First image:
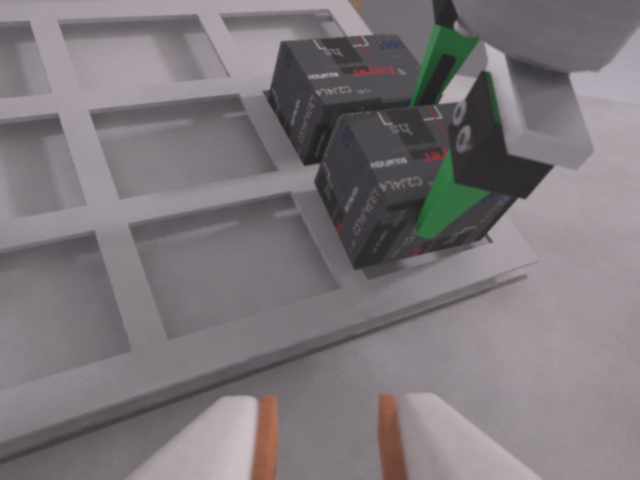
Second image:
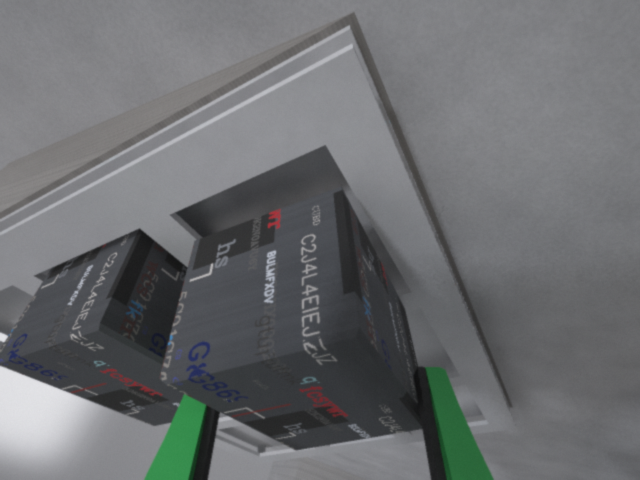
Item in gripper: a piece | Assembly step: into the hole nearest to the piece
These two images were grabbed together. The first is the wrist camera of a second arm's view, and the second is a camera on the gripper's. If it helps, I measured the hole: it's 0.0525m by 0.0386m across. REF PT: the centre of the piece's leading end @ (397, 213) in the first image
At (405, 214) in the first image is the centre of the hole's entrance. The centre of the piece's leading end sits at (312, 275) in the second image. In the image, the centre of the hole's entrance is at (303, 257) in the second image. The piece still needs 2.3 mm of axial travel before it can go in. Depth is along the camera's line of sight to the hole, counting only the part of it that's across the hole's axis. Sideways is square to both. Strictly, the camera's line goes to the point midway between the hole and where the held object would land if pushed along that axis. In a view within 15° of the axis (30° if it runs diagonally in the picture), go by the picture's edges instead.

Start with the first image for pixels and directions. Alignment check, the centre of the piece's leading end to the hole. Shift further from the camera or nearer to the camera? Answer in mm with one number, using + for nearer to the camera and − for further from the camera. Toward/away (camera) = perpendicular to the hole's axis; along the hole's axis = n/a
-3.8
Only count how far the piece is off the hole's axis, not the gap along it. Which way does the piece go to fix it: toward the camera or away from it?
Away from the camera, 3.8 mm.
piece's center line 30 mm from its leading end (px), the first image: (433, 153)
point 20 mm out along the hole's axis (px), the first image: (429, 175)
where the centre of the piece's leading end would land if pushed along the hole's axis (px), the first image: (394, 217)
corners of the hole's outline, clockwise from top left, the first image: (315, 185), (436, 161), (493, 242), (367, 280)
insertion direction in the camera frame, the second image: [0.00, -0.73, 0.69]
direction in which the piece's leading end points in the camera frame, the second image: [-0.04, -0.73, 0.68]
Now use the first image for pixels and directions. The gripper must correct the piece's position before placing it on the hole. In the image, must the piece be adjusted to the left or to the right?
To the right
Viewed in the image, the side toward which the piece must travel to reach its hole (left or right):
Right
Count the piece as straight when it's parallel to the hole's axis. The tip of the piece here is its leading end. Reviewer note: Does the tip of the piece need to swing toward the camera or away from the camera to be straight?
The tip needs to swing 2.5° toward the camera.
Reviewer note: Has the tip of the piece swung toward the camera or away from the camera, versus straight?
The tip has swung 2.5° away from the camera.
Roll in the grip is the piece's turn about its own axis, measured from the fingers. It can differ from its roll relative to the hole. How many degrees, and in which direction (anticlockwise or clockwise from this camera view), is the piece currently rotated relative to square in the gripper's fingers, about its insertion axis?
25.8°, anticlockwise
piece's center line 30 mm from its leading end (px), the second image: (317, 396)
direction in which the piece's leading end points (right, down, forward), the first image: [-0.25, 0.53, 0.81]
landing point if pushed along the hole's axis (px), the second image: (312, 268)
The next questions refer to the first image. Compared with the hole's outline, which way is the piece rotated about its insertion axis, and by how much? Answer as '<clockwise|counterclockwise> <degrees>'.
clockwise 3.4
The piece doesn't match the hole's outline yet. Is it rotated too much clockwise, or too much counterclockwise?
It's rotated too much clockwise.
